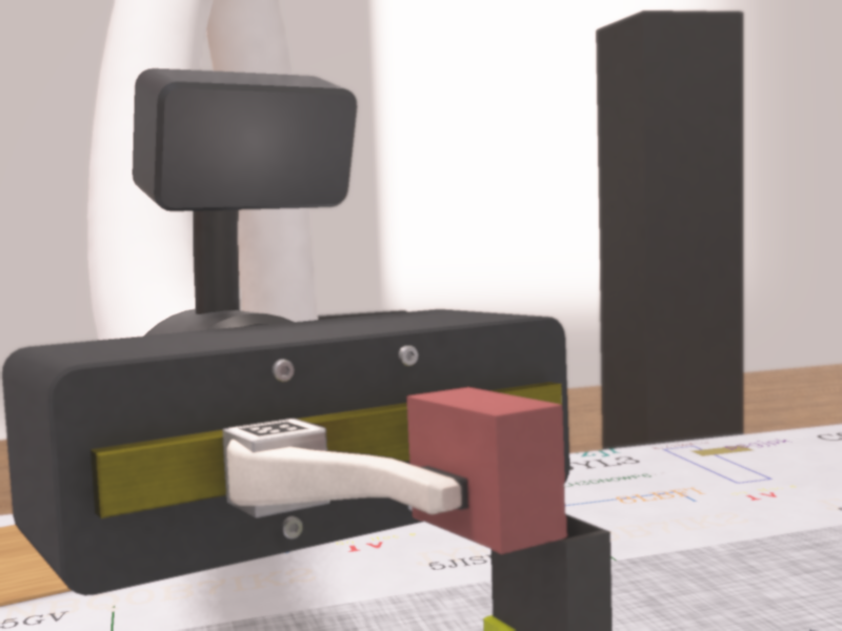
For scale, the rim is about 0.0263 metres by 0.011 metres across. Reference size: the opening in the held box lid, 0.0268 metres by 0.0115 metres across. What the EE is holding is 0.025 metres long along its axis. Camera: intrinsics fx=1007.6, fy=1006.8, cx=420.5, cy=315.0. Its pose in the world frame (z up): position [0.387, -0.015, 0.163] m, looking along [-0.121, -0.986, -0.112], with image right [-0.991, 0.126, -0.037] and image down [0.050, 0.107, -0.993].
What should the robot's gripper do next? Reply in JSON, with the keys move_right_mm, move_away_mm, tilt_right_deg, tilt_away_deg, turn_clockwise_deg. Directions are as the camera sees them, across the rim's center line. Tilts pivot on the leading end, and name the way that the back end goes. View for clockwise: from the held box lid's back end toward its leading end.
{"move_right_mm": 12.2, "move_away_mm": 7.4, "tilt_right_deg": 1, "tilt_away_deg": -2, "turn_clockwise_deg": 2}
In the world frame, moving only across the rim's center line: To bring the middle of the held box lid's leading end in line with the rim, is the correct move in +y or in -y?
-y
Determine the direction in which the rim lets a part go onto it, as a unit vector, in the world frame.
[0.00, 0.00, -1.00]
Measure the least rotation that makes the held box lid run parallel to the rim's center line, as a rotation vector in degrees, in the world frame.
[-2, 0, 0]
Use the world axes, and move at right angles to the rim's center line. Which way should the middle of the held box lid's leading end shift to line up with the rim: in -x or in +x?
-x
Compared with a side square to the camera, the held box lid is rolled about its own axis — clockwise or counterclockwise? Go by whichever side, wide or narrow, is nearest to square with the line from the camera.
Counterclockwise
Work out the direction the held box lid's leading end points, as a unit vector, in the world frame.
[0.00, 0.03, -1.00]
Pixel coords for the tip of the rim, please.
(547, 519)
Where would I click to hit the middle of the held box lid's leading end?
(486, 527)
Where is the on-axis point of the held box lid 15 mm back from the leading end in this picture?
(483, 452)
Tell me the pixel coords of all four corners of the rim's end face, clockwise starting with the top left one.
(489, 508), (531, 499), (611, 531), (566, 542)
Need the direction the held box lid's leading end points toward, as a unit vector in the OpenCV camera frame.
[0.05, 1.00, 0.08]
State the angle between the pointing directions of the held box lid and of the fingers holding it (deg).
90°
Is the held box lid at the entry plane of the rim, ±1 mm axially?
Yes
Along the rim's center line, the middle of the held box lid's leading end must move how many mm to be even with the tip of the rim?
0.9 mm
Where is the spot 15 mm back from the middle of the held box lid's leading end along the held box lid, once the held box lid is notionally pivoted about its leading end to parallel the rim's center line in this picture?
(483, 453)
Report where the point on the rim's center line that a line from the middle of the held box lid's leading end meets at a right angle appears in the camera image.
(547, 515)
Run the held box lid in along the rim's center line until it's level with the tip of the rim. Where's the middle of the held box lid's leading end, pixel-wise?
(486, 531)
